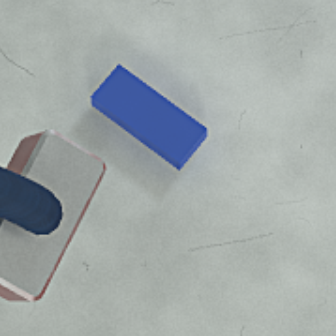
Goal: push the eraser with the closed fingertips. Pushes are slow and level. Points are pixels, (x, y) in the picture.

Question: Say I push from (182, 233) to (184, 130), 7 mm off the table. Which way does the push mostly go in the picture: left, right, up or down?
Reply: up

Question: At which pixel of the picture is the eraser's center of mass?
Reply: (149, 116)

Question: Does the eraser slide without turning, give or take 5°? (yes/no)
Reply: no
